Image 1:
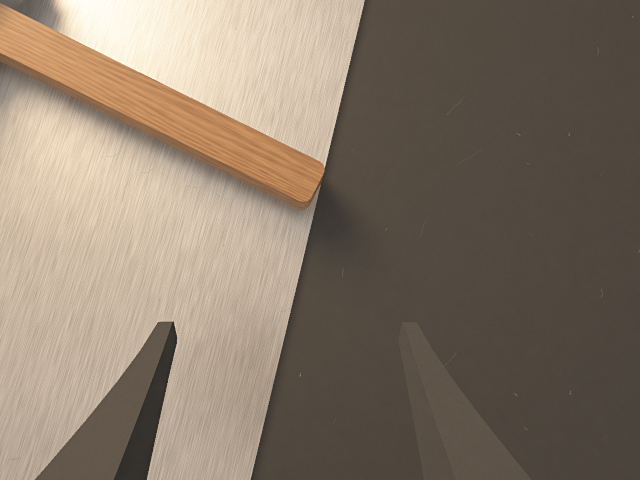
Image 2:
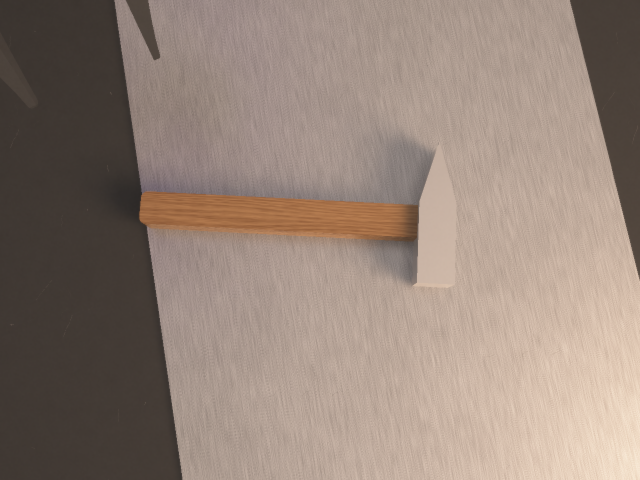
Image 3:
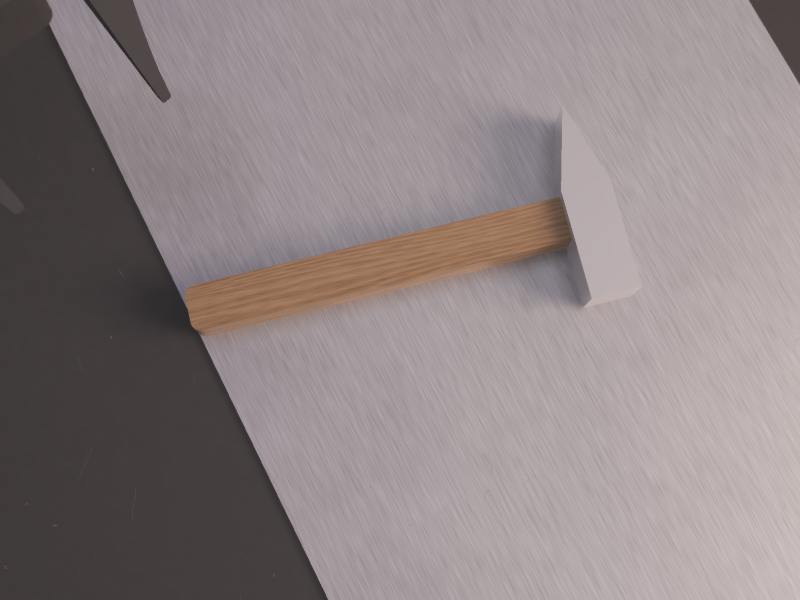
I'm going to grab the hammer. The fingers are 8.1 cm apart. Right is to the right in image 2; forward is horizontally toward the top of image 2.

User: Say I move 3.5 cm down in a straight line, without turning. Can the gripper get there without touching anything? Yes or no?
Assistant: Yes
